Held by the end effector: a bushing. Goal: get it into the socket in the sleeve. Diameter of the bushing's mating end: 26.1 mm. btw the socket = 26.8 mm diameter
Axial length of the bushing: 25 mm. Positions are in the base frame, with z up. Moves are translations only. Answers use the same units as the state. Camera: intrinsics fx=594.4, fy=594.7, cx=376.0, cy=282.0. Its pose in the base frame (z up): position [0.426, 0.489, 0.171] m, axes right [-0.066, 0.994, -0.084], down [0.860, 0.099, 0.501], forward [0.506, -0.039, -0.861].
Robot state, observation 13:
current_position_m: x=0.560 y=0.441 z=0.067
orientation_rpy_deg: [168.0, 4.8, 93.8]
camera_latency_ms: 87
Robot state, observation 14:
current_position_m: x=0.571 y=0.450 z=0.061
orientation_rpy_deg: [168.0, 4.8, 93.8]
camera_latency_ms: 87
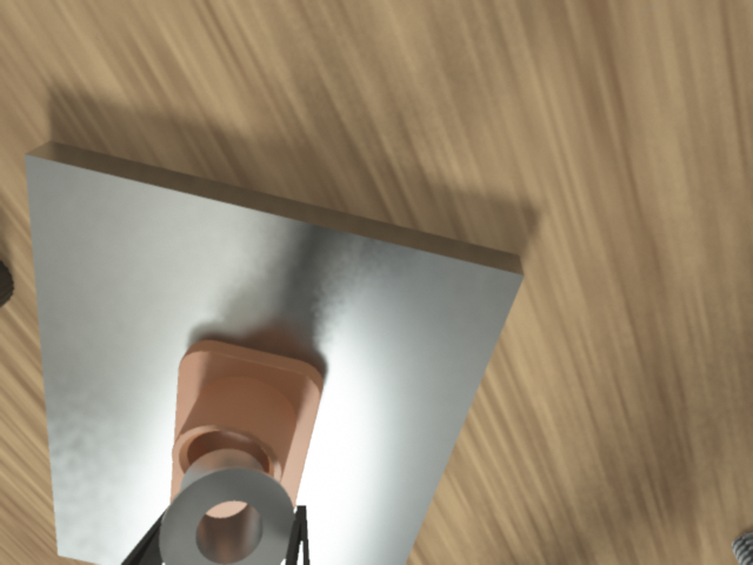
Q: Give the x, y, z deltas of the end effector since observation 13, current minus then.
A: x=0.011 y=0.009 z=-0.006
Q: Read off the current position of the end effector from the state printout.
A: x=0.571 y=0.450 z=0.061
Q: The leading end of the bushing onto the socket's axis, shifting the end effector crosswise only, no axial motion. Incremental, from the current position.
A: x=-0.001 y=-0.002 z=0.000
